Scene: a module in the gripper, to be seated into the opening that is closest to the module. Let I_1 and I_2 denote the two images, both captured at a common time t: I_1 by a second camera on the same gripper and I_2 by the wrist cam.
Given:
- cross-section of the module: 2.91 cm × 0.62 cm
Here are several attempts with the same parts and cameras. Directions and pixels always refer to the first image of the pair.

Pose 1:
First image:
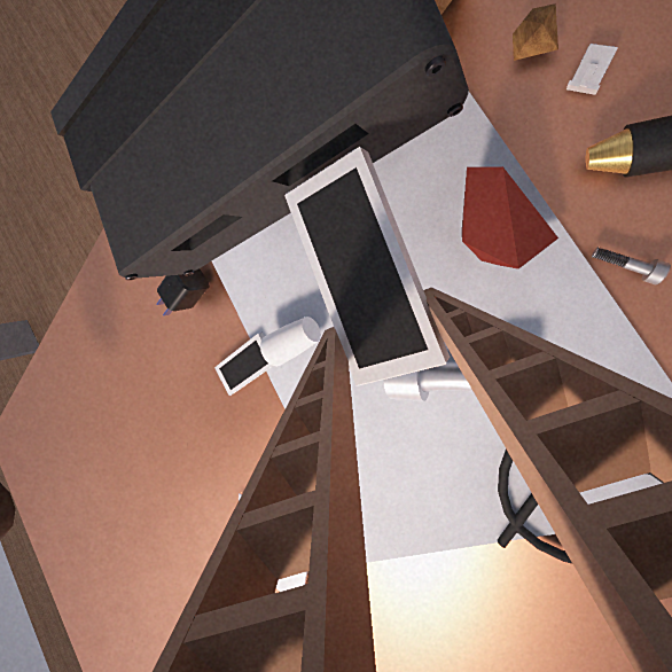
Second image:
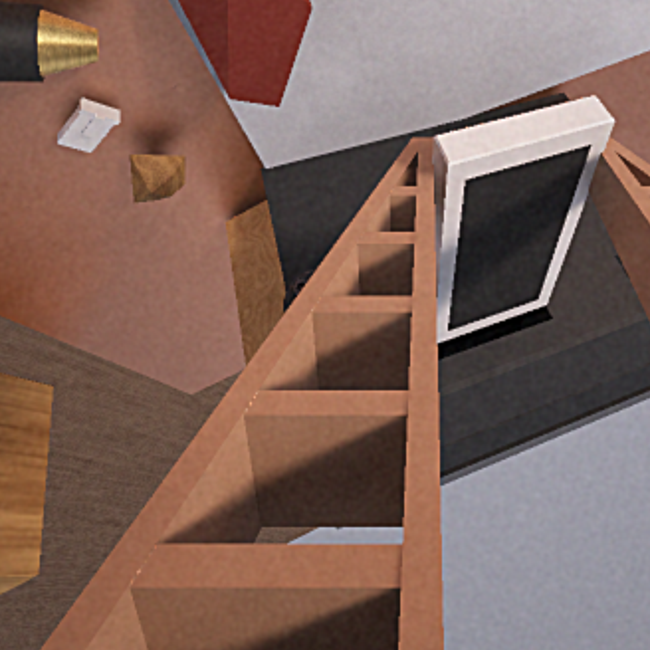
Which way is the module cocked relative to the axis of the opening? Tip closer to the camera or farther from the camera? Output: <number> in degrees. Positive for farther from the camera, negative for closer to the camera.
0
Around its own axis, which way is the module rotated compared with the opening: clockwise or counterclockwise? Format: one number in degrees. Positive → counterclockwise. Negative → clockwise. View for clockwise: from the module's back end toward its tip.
0
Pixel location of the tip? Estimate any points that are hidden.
(324, 173)
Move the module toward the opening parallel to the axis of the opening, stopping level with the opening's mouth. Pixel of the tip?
(318, 157)
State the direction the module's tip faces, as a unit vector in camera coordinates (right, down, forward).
[-0.35, -0.93, 0.08]

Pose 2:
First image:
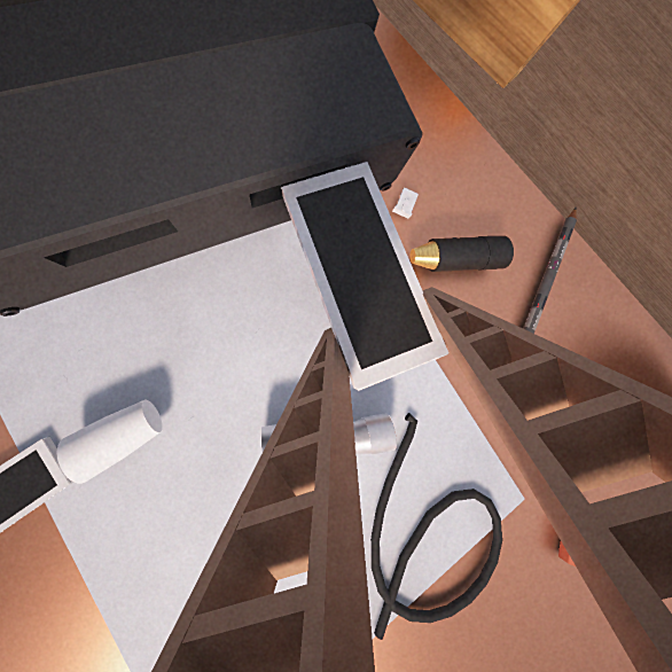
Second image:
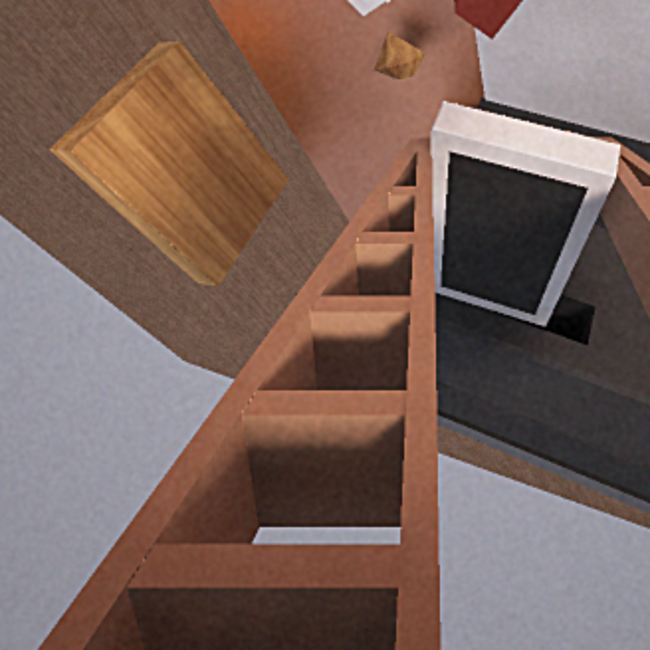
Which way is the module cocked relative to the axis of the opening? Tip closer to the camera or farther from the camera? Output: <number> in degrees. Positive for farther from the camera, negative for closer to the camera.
3
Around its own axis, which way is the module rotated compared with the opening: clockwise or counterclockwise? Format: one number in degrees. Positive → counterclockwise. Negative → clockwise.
4
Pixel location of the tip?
(324, 178)
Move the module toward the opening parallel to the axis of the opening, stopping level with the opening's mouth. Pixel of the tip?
(323, 176)
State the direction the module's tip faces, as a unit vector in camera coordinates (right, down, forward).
[-0.35, -0.92, 0.17]

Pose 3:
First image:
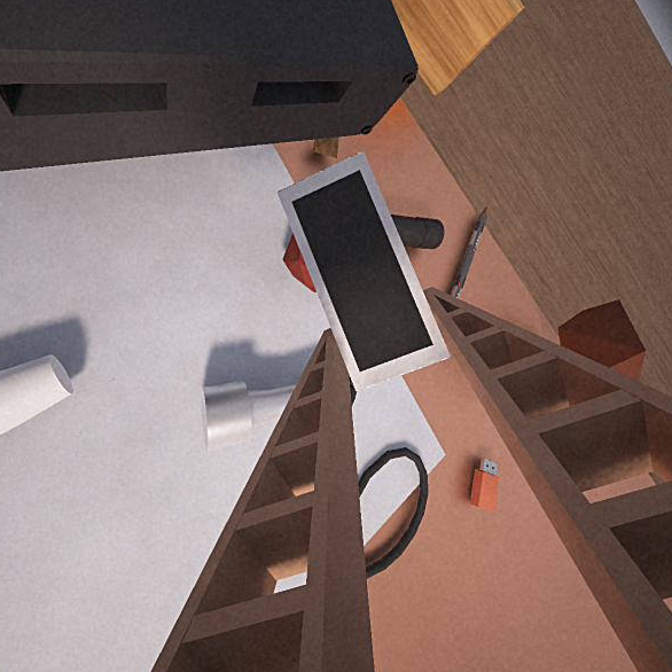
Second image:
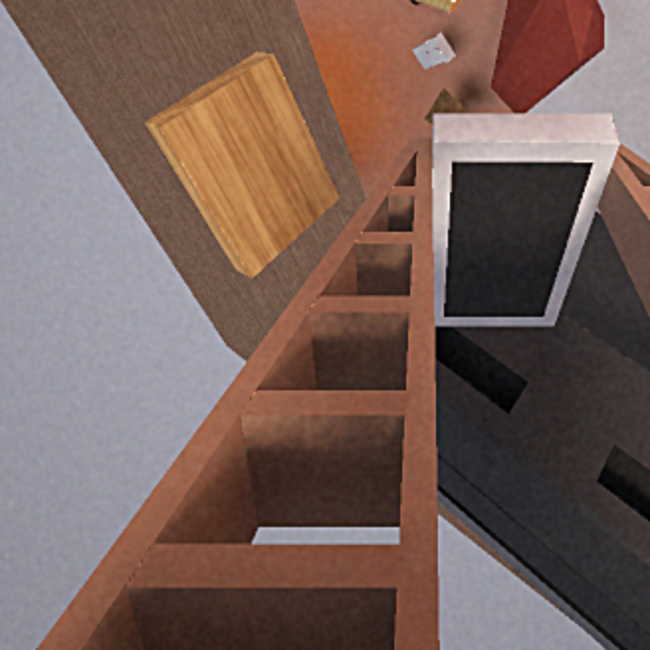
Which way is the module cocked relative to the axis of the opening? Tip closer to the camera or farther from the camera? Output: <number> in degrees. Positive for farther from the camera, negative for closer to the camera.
2
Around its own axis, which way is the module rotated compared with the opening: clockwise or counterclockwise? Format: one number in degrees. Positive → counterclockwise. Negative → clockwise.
37
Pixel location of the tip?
(321, 174)
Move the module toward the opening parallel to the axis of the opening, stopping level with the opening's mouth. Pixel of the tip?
(291, 98)
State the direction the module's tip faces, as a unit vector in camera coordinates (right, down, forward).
[-0.37, -0.92, 0.08]

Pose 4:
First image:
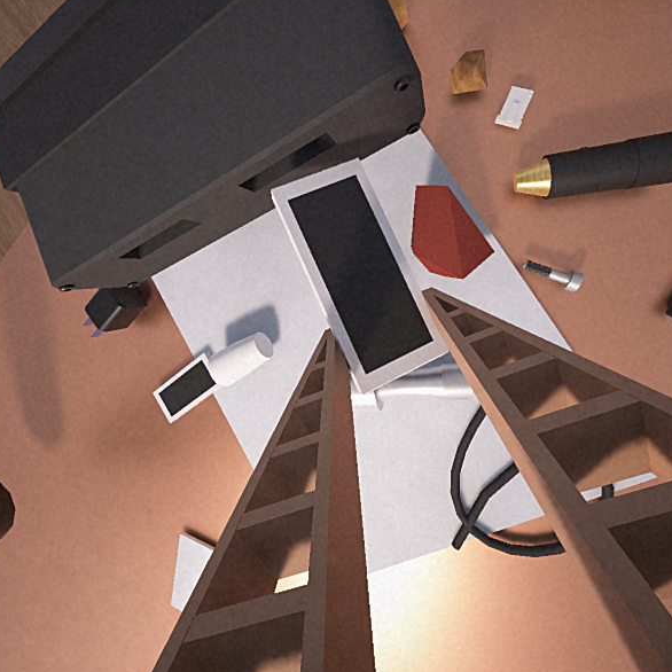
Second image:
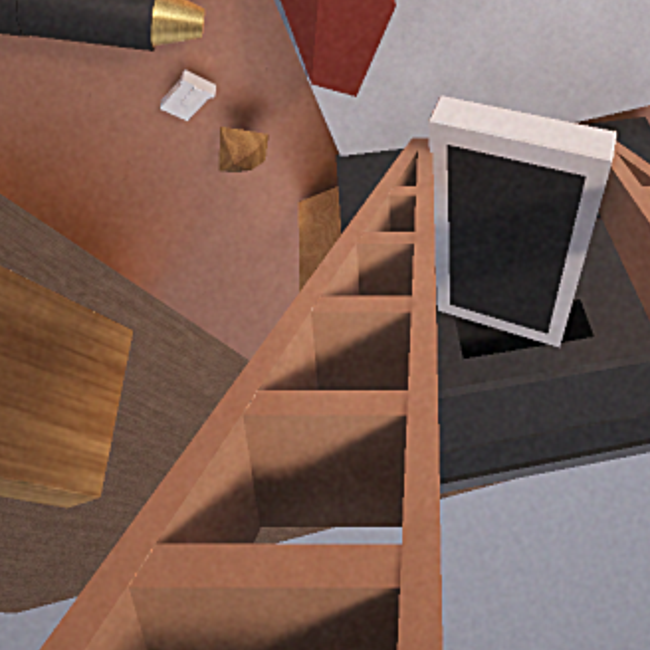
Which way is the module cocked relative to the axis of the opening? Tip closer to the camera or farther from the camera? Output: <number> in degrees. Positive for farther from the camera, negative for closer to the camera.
0
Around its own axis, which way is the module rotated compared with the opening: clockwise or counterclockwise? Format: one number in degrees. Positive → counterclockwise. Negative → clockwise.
-28
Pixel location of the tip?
(314, 177)
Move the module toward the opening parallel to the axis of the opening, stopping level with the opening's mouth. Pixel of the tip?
(305, 154)
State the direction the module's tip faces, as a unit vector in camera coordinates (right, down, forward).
[-0.41, -0.91, 0.07]
